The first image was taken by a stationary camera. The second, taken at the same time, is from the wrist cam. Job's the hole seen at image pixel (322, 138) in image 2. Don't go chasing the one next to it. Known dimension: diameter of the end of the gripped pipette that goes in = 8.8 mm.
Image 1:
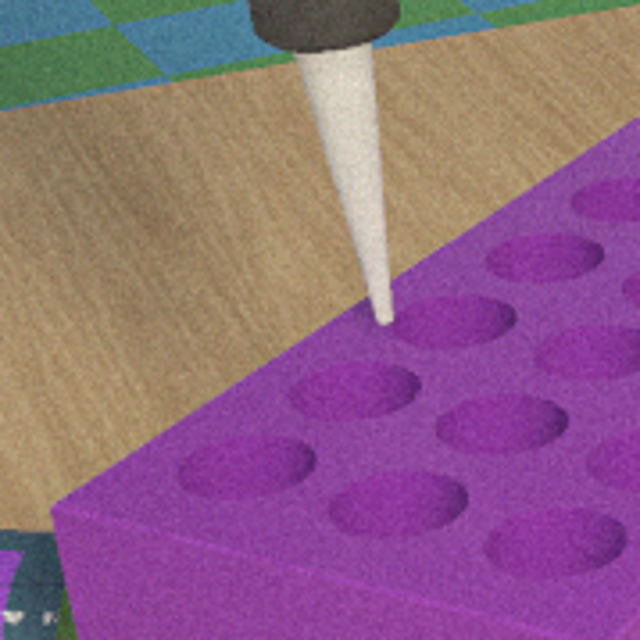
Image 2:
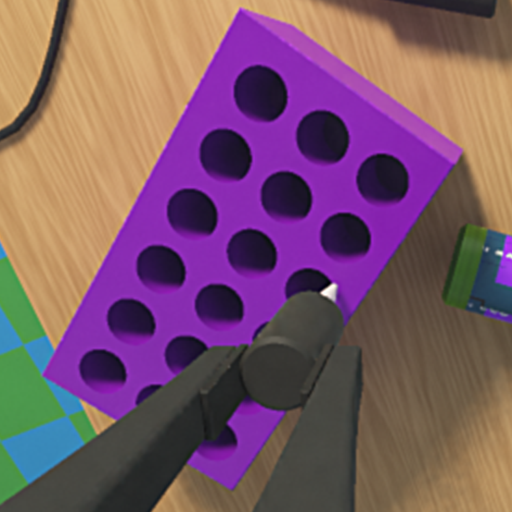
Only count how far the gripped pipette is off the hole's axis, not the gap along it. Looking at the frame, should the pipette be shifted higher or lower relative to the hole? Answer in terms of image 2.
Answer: Higher
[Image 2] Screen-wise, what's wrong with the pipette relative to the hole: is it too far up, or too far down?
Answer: It's too far down on the screen.
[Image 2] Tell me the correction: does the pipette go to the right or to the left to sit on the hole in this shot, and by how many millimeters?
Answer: To the left, 1 millimeter
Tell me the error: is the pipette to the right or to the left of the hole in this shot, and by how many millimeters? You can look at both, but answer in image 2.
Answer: To the right, 1 millimeter
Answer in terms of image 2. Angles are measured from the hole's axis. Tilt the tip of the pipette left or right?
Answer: Right
